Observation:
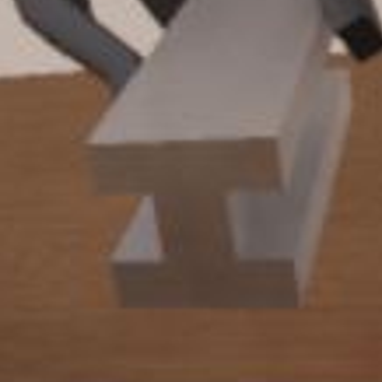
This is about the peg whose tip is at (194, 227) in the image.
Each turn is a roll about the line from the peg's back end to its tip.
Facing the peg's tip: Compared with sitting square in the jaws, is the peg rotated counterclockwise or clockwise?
clockwise
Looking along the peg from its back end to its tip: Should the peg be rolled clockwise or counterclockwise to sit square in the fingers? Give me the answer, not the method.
clockwise
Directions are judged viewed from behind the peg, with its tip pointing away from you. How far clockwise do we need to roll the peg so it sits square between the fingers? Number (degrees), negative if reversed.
+27
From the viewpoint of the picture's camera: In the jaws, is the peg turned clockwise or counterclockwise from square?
clockwise
